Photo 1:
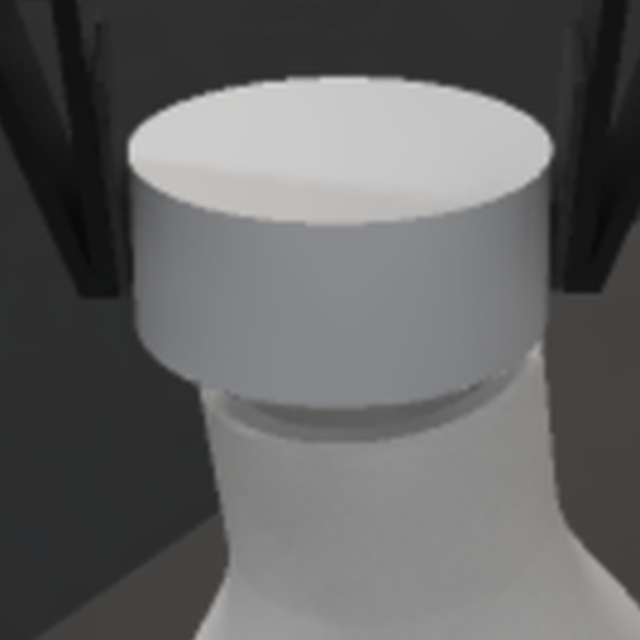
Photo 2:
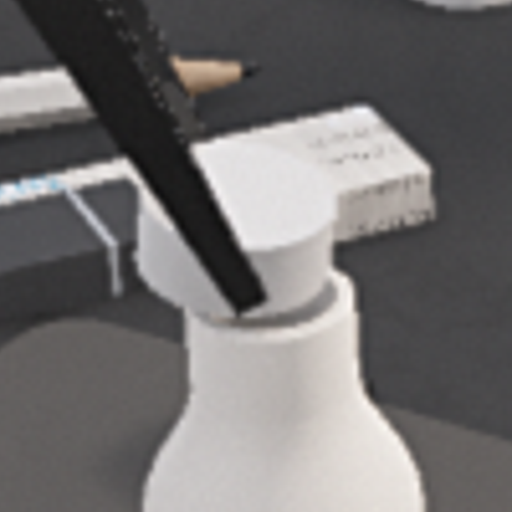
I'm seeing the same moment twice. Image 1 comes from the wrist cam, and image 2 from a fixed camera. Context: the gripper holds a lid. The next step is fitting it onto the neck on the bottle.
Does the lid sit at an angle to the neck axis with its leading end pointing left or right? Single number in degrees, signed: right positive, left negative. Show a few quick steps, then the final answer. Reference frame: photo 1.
Leading end at (341, 317)
10 mm back along its center line: (340, 186)
If it were straight, that would be at (323, 193)
The difference has a component of 17.9 px right
At about 14.34 px/mm, that's 17.9 / 14.34 = 1.2 mm
Its tail end leans asin(1.2 / 10) = 7° that way, so its leading end points left
Answer: -7

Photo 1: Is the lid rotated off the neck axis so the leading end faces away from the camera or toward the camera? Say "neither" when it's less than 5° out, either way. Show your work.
If it were straight, the lid would be seen about 59° from end-on
It's seen about 66° from end-on
Its tail end leans 66 - 59 = 7° away from the camera, so its leading end points toward the camera
Answer: Toward

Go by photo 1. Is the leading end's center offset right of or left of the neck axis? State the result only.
Left

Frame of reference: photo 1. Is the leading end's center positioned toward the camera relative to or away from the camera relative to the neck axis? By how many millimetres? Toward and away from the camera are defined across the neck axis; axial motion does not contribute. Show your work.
Photo 1: leading end at (341, 317), neck at (368, 347)
Photo 2: leading end at (232, 263), neck at (269, 296)
Let g be the gap along the axis, d the offset away from photo 1's camera, and s the offset to the right in photo 1
s ≈ -1.6 mm
In photo 1 it looks 2.4 mm out along the axis: 0.85 g + 0.52 d = 2.4
In photo 2 it looks -5.2 mm across the axis (right is positive): 0.98 d + 0.21 s = -5.2
Solving: g = 5.9 mm, d = -5.0 mm
Answer: Toward, 5.0 mm
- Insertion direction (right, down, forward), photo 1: [0.12, 0.87, 0.48]
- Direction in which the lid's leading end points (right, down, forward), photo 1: [0.00, 0.92, 0.38]
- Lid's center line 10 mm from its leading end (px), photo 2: (237, 210)
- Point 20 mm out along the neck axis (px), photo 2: (261, 183)
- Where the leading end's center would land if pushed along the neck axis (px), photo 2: (235, 296)
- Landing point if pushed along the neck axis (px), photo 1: (351, 386)

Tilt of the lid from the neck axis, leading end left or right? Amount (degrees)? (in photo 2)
Left, 7°

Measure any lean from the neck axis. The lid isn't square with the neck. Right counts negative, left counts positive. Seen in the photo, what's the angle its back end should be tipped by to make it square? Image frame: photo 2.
7°

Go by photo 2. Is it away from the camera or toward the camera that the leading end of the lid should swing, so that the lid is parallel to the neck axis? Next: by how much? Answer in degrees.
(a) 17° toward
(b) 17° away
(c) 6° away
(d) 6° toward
d

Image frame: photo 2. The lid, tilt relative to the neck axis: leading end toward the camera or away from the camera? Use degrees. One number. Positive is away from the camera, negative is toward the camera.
6
